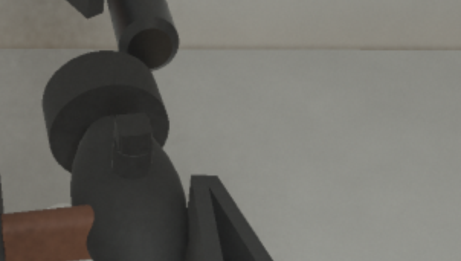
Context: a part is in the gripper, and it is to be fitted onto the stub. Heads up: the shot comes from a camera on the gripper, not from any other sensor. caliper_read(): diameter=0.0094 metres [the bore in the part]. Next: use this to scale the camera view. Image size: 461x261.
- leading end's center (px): x=99, y=99
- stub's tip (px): x=150, y=49
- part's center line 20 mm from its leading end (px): x=125, y=193
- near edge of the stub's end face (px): x=146, y=29
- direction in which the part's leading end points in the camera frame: [-0.19, -0.73, 0.65]
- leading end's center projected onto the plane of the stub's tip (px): x=98, y=93
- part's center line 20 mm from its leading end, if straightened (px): x=116, y=186
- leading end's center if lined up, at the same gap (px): x=151, y=54
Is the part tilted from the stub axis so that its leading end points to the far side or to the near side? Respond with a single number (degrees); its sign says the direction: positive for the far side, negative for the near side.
-4.7
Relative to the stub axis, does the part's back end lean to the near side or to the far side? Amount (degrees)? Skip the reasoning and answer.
4.7° to the far side
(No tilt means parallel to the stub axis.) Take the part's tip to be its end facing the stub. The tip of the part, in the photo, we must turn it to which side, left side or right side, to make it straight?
right
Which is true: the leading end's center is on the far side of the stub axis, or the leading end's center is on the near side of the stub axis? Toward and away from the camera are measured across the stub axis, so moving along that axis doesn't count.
far side
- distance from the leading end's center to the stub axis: 1.01 cm
